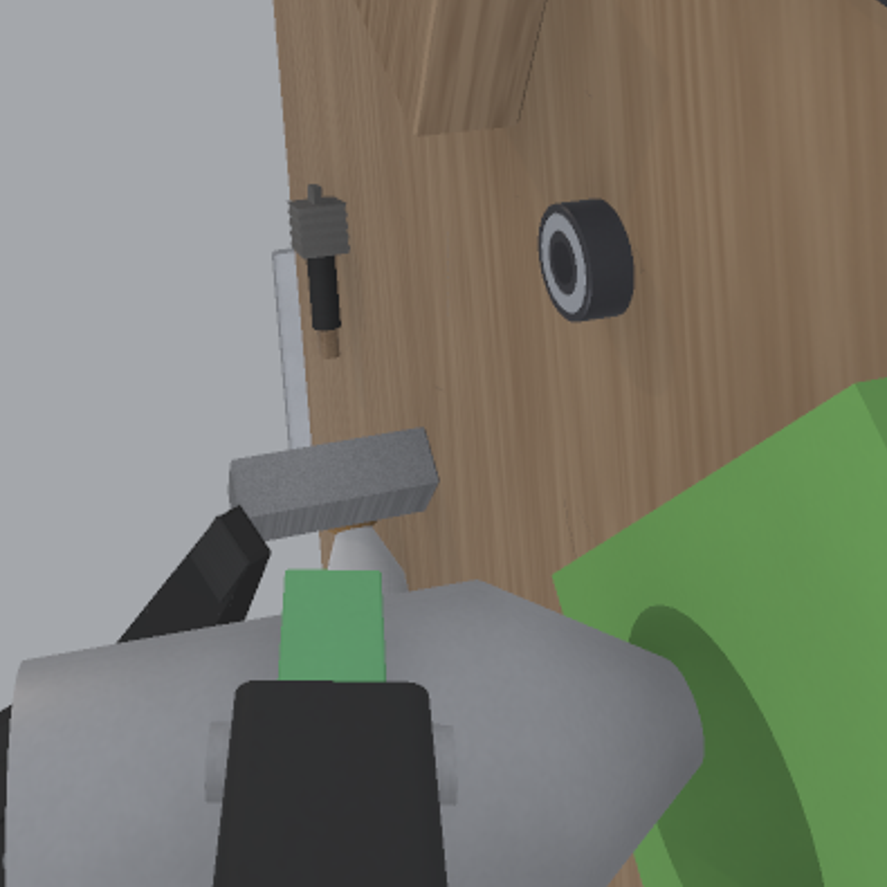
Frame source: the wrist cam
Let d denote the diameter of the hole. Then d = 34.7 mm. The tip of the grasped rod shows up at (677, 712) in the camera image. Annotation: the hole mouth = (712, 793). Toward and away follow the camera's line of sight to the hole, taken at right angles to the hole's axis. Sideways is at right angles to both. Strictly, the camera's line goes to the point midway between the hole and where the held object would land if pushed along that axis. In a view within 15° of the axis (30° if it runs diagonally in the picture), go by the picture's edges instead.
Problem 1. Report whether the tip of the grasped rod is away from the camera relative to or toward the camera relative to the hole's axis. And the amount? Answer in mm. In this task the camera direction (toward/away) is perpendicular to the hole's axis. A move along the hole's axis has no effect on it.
0.7 mm away
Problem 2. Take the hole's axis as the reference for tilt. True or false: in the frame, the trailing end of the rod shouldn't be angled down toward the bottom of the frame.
False
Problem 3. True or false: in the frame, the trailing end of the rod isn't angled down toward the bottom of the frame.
True
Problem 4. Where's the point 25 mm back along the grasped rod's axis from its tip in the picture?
(451, 760)
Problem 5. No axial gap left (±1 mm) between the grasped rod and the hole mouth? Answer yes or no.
Yes
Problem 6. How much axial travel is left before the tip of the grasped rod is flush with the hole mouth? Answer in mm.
0.3 mm
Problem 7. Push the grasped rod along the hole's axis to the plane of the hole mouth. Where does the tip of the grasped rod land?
(680, 711)
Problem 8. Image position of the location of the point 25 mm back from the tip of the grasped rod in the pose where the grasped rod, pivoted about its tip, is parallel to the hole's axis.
(453, 768)
